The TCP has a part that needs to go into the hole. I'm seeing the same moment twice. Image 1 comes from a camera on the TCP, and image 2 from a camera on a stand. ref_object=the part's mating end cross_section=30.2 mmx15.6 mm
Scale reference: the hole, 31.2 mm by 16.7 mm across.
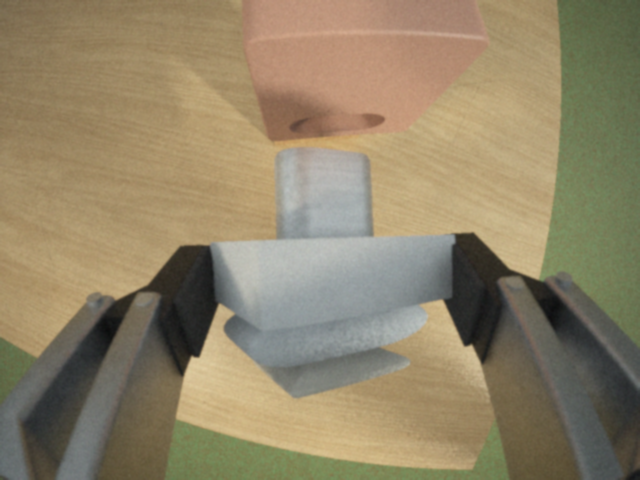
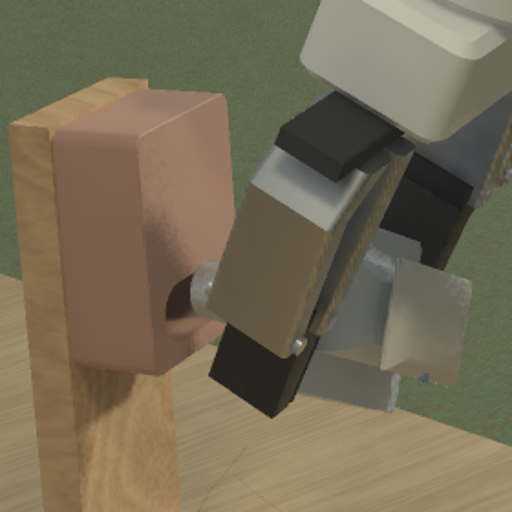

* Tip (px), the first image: [323, 155]
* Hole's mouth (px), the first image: [337, 124]
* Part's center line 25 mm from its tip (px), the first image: [326, 240]
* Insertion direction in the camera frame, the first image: [-0.11, -0.99, 0.02]
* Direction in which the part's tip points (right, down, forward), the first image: [-0.03, -1.00, 0.01]
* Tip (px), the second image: [218, 292]
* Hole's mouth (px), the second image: [193, 303]
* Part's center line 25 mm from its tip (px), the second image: [299, 304]
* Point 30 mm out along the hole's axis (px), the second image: [291, 314]
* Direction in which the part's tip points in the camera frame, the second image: [-0.79, -0.08, 0.61]
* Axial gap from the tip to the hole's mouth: 11.7 mm
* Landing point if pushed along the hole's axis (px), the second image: [180, 287]
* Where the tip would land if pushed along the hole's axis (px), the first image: [319, 118]
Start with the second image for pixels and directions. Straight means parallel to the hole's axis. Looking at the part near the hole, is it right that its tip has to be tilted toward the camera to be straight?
Yes
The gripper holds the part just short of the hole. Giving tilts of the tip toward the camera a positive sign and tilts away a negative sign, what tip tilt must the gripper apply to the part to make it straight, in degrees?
+4°
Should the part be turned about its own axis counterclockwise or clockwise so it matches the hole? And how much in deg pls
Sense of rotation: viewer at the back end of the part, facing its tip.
26 deg counterclockwise
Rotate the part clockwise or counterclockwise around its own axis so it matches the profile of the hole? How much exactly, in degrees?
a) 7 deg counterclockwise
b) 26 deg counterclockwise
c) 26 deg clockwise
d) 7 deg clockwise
b
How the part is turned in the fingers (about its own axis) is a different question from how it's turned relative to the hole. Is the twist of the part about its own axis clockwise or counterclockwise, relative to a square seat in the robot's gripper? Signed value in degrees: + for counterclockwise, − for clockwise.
-31
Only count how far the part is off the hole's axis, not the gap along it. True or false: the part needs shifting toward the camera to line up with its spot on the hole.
False
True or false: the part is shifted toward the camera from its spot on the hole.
True
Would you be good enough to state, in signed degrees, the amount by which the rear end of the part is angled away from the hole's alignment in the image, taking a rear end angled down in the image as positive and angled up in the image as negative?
+2°
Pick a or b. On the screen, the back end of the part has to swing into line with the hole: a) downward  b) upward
b
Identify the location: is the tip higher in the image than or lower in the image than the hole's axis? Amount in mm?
3.8 mm higher
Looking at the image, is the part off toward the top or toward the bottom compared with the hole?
It's off toward the top of the image.
